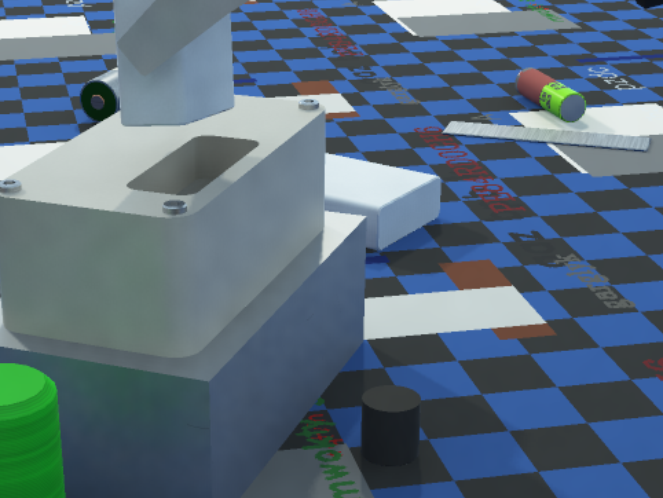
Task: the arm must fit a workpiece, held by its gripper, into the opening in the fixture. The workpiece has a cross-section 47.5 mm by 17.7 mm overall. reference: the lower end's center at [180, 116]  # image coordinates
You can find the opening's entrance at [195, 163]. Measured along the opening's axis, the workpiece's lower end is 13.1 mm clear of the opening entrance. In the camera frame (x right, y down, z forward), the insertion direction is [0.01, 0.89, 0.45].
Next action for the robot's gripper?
Swing the workpiece's upper end 11° towards the camera, pivoting on its lower end. Roll it 7° clockwise, as seen from its upper end. Move the workpiece 4 mm right. Then push it straight in.
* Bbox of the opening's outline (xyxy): [120, 134, 264, 196]
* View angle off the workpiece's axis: 85°
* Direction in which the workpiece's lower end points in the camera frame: [0.04, 0.96, 0.27]
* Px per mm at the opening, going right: 3.8
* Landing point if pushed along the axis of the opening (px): [182, 164]
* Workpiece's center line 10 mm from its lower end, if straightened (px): [179, 79]
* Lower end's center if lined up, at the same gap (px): [194, 115]
